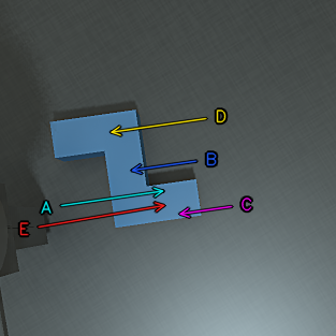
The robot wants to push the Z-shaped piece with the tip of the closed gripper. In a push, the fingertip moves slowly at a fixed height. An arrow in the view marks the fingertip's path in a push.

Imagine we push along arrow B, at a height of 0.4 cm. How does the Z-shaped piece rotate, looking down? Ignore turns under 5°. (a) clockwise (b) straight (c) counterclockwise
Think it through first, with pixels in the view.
The push goes from [196, 161] to [132, 170].
In the view, it goes mostly left.
The center of mass is at [128, 170].
The push's line passes through the center of mass.
Pushing left, through the center of mass, slides it with almost no turn.
Answer: b
